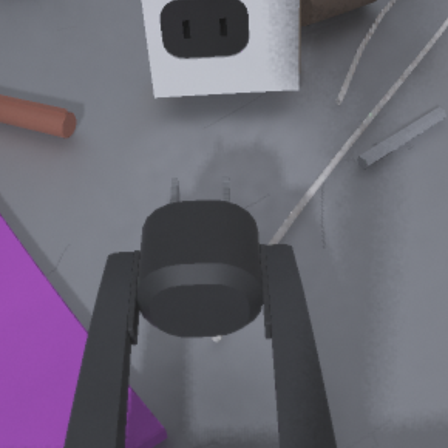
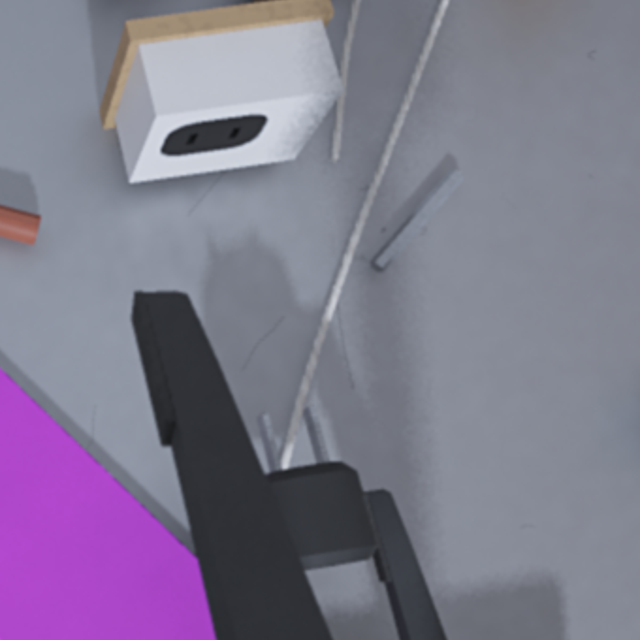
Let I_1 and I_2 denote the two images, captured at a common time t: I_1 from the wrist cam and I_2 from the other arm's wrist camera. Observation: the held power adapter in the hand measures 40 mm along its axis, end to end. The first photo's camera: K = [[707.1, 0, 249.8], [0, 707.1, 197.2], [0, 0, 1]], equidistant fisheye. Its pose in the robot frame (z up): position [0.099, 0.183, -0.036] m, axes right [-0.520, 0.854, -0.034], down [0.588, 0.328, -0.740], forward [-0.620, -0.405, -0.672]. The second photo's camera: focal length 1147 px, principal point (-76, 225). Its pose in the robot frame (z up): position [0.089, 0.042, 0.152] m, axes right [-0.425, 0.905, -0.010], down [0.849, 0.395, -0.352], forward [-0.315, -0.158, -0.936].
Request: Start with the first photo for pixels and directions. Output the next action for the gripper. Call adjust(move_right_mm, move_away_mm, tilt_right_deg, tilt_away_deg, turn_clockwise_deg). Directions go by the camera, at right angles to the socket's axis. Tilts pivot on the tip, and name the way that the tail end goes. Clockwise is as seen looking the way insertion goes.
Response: adjust(0.1, -0.2, 0, 0, 0)

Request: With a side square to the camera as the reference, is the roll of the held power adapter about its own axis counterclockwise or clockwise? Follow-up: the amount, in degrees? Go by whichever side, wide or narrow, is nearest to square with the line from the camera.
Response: Counterclockwise, 5.3°
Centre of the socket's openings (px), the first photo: (204, 28)
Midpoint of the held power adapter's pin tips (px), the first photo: (201, 185)
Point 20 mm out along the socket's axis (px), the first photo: (204, 58)
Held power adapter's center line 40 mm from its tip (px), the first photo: (199, 310)
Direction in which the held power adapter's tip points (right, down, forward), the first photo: [-0.04, -0.67, 0.74]
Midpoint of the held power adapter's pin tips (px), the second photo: (285, 410)
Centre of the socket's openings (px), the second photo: (213, 136)
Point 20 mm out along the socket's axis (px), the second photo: (229, 199)
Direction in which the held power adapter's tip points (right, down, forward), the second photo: [-0.15, -0.93, 0.35]
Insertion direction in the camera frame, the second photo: [-0.15, -0.92, 0.35]
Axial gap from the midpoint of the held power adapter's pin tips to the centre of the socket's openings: 81 mm
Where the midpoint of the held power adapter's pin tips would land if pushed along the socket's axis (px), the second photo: (212, 136)
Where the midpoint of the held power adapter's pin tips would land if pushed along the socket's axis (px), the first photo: (204, 28)
